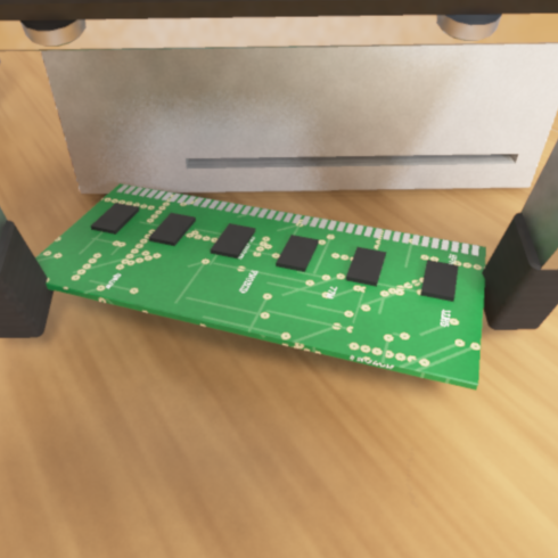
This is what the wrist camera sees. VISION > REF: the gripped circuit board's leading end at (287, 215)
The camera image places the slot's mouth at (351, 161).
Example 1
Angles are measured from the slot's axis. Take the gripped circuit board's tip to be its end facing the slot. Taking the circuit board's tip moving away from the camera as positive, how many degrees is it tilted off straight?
6°
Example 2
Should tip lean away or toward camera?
toward
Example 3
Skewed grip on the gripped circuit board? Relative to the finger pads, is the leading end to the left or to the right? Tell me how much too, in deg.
20° right
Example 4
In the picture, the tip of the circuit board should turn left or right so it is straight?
left
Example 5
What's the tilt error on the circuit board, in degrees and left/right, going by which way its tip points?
19° right
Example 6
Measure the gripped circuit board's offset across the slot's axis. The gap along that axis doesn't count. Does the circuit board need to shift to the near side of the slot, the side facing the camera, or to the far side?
far
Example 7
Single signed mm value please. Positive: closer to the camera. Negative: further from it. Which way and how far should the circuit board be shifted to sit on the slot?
-4.2
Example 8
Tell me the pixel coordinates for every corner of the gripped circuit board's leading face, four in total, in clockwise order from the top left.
(127, 184), (476, 244), (474, 250), (128, 190)
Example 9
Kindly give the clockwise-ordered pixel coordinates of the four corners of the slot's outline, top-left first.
(188, 158), (516, 153), (512, 164), (189, 168)
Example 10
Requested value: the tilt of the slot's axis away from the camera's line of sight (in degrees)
29
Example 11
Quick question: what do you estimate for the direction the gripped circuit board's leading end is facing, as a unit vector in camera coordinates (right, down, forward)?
[0.32, -0.62, 0.72]
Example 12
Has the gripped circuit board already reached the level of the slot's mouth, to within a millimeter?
No
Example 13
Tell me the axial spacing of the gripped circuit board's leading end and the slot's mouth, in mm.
25.9
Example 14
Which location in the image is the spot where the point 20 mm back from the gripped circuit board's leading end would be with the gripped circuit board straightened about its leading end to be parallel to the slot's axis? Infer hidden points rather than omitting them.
(291, 270)
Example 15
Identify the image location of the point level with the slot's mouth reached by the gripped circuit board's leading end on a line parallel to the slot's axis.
(283, 160)
